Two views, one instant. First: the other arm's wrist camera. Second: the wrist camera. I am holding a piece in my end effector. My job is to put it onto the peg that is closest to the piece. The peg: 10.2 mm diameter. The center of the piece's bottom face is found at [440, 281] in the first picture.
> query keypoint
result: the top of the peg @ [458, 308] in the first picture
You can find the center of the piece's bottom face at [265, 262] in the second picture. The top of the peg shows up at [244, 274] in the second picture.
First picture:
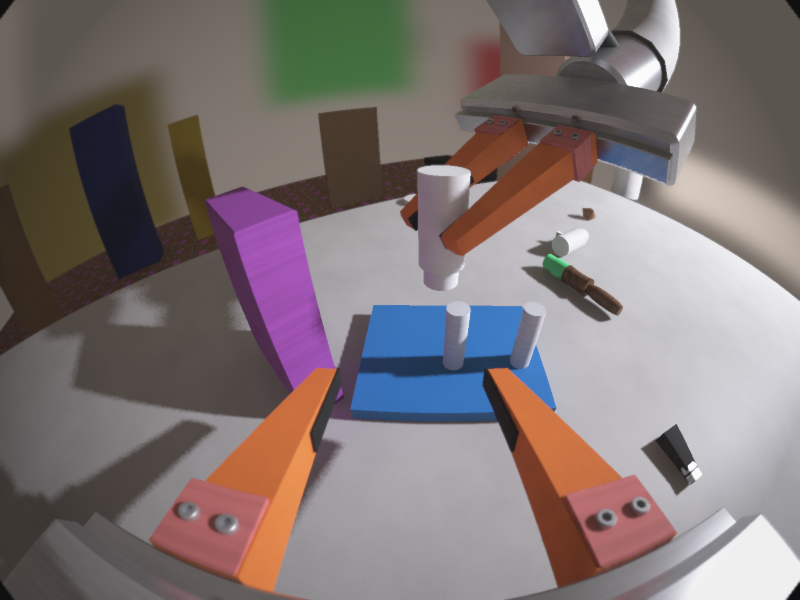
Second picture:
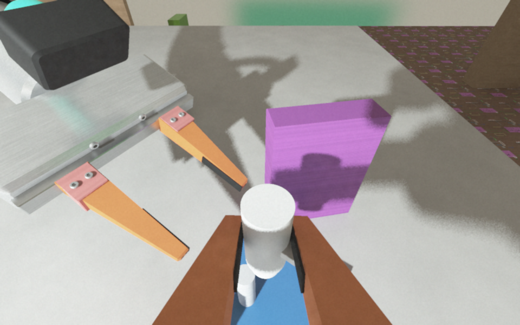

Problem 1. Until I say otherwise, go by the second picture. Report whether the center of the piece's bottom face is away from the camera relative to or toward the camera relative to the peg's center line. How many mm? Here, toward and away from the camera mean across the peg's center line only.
Away, 2 mm
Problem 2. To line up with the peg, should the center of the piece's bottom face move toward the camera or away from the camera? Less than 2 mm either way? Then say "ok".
ok
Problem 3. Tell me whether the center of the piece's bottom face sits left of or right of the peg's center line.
Right
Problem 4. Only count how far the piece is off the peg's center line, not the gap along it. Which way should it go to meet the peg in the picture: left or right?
Left
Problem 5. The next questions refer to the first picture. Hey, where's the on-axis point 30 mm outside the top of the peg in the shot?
[463, 243]
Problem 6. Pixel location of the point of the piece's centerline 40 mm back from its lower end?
[443, 188]
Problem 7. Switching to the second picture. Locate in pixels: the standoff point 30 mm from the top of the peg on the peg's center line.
[241, 245]
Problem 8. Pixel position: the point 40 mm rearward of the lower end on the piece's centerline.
[267, 215]
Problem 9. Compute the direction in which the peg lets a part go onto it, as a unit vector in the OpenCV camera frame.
[0.01, 0.73, 0.68]
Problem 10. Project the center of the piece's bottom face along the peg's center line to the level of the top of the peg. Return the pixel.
[265, 270]
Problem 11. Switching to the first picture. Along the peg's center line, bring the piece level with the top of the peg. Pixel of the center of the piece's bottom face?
[439, 298]
